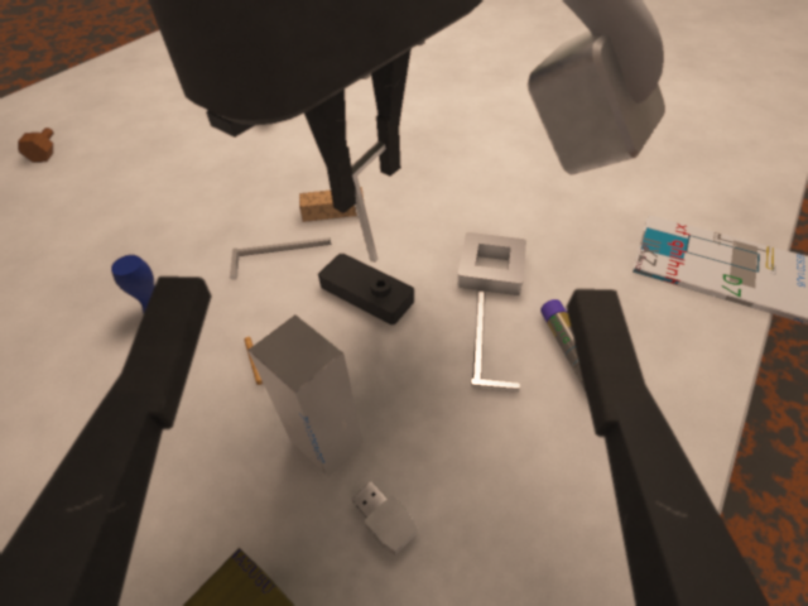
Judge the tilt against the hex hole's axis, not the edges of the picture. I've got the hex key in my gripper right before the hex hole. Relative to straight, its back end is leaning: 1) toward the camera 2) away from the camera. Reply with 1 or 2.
1
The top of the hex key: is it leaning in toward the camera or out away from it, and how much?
In toward the camera, 7 degrees
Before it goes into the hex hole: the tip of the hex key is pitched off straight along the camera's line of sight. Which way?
Away from the lens
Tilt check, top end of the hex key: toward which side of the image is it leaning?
Left
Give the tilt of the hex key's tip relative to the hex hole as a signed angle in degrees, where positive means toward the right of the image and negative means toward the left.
+5°
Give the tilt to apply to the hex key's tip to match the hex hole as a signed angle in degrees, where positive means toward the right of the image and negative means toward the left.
-5°
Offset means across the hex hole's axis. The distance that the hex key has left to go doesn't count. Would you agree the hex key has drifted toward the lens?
No
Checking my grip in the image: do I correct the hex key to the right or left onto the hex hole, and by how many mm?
Right, 2.4 mm
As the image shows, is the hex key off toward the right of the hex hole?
No
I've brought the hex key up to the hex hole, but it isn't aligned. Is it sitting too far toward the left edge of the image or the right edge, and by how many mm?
The left edge, 2.4 mm
